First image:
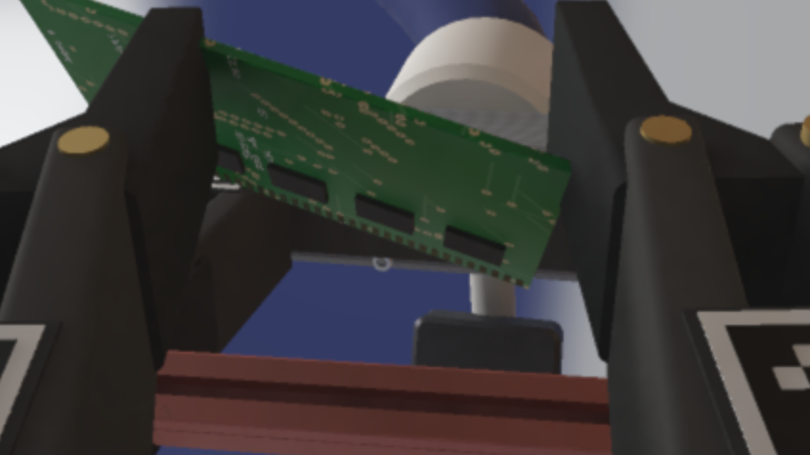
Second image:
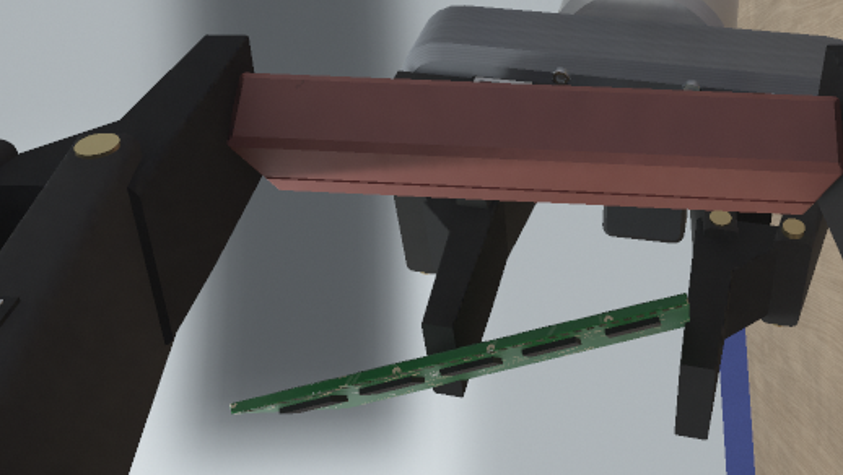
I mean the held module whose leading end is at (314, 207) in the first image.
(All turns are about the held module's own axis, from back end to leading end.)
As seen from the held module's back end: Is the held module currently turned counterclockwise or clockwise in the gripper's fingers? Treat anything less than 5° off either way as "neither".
Clockwise
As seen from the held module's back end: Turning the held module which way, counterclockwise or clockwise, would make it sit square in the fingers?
Counterclockwise
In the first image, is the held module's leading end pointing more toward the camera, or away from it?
Away
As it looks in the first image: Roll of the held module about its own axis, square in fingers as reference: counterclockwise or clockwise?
Clockwise
